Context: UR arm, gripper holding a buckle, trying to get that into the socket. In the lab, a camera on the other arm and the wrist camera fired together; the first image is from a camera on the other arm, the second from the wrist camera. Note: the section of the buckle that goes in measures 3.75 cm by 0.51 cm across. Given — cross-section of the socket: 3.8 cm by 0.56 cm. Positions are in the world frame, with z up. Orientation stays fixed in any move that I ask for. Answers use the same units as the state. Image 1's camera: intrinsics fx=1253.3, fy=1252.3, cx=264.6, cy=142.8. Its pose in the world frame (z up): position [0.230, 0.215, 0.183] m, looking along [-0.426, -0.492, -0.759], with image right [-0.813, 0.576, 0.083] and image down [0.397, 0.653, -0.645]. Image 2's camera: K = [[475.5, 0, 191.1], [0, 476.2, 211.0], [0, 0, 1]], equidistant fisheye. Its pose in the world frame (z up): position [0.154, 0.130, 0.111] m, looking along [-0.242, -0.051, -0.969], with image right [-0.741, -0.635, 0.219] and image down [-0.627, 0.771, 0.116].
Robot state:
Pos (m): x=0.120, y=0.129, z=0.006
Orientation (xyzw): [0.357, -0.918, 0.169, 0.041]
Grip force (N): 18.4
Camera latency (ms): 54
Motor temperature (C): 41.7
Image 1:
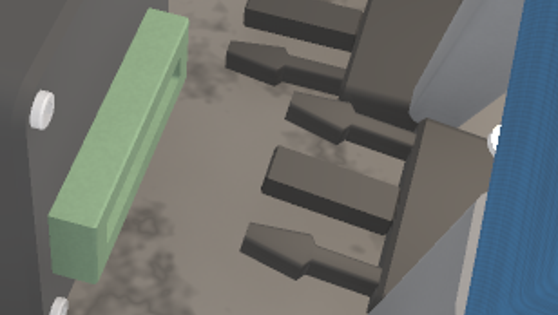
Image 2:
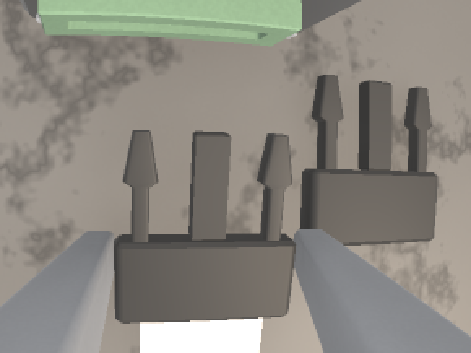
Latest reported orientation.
[0.357, -0.918, 0.169, 0.041]
